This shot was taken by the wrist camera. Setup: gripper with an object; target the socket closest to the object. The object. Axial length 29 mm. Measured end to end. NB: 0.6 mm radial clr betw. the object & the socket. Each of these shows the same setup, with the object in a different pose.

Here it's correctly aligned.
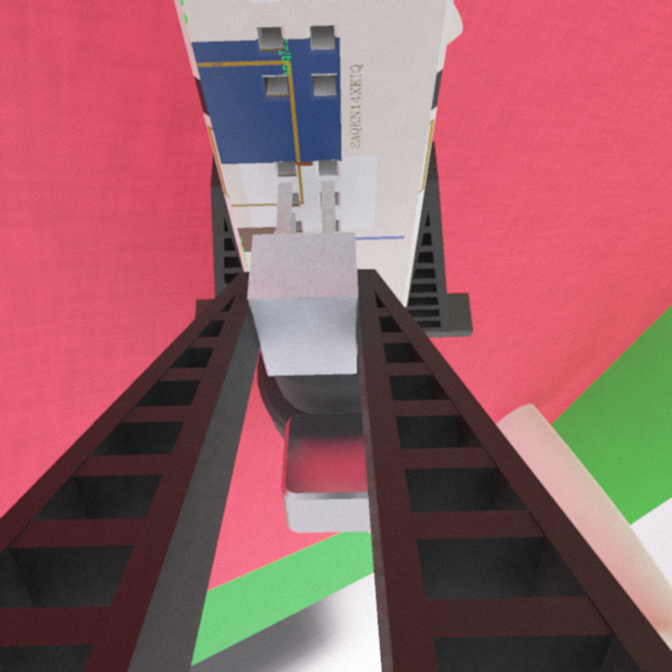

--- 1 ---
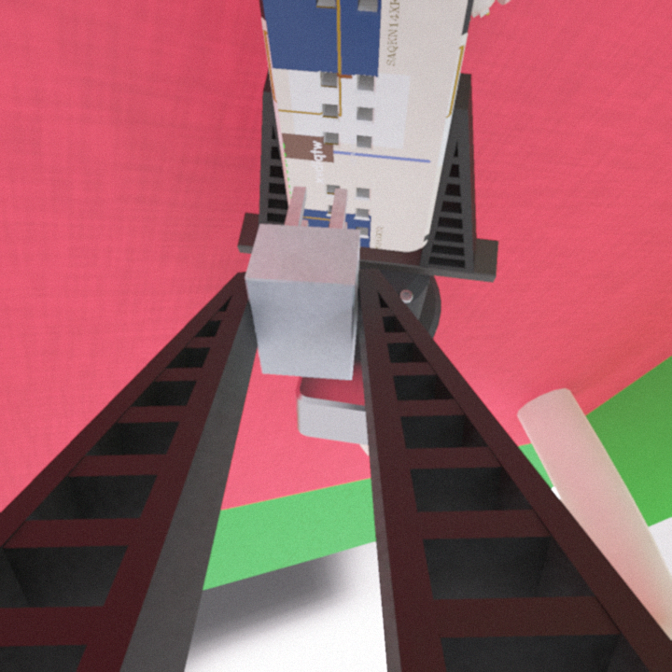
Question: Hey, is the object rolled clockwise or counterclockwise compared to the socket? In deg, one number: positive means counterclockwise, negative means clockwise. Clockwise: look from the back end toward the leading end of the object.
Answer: 0.3
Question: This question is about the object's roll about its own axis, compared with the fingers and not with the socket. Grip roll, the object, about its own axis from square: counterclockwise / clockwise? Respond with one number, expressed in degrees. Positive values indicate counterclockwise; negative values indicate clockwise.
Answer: -1.1
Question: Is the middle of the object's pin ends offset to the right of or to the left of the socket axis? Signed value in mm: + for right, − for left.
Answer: -0.1
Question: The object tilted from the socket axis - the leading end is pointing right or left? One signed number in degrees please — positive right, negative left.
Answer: -1.8
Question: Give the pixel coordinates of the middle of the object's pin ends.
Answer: (321, 225)
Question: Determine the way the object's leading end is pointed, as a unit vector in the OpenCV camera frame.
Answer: [0.09, -0.76, 0.64]

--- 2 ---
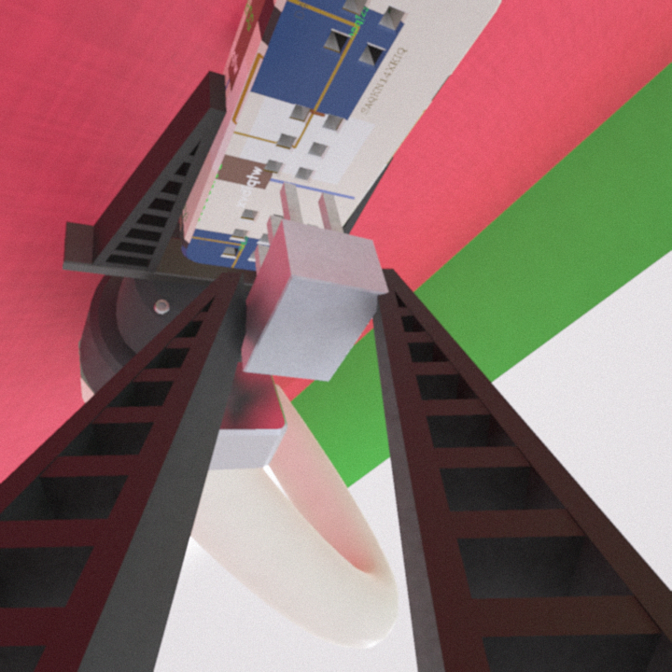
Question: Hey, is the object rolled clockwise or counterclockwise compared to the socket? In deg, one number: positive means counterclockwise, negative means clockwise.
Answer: 1.1
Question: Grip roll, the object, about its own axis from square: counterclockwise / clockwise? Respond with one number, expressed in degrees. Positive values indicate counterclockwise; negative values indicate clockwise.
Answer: -25.3
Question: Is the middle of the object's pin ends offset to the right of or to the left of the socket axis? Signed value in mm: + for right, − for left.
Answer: -5.3
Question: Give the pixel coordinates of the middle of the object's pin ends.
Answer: (292, 224)
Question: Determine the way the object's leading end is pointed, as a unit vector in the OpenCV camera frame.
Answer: [-0.17, -0.77, 0.61]

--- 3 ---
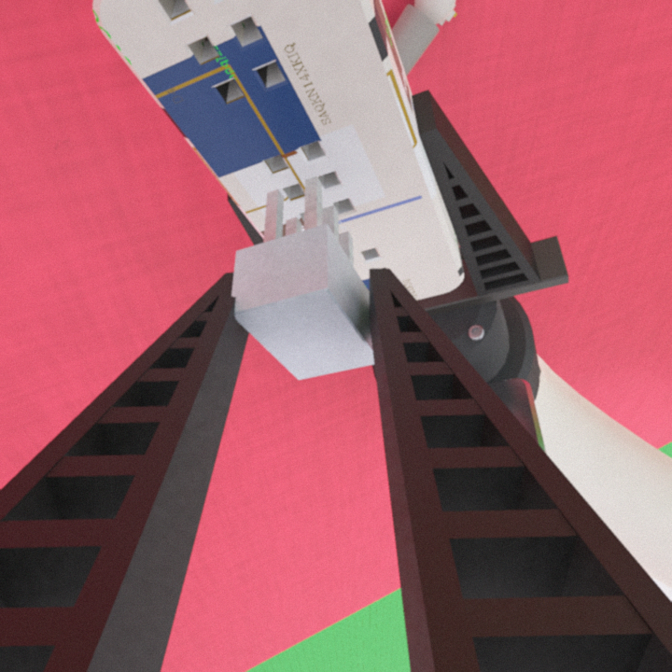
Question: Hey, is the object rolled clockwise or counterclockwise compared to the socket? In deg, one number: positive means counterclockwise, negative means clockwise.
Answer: 0.0
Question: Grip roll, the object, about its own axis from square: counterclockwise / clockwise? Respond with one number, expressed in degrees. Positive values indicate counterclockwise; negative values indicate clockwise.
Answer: 21.3
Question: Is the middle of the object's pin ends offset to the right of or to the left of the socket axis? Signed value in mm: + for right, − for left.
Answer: 0.1
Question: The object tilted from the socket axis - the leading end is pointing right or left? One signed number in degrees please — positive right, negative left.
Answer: 0.4
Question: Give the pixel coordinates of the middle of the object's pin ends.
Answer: (312, 216)
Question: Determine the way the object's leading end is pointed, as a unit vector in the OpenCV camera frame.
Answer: [-0.02, -0.85, 0.53]

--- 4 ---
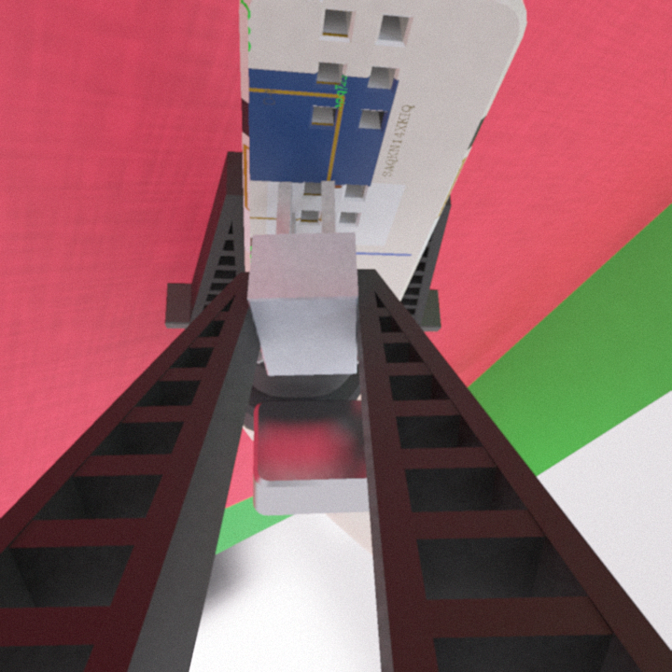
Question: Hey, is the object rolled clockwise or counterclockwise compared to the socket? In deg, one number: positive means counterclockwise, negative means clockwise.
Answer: 8.6
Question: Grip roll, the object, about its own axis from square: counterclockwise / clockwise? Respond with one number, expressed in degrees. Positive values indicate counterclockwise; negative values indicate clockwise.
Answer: 0.0
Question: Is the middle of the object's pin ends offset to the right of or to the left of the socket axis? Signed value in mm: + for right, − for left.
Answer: -4.0
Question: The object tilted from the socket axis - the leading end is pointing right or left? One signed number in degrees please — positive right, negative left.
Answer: 2.1
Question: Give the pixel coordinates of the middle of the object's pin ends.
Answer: (309, 216)
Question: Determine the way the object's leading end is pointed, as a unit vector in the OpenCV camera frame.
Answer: [-0.02, -0.85, 0.53]
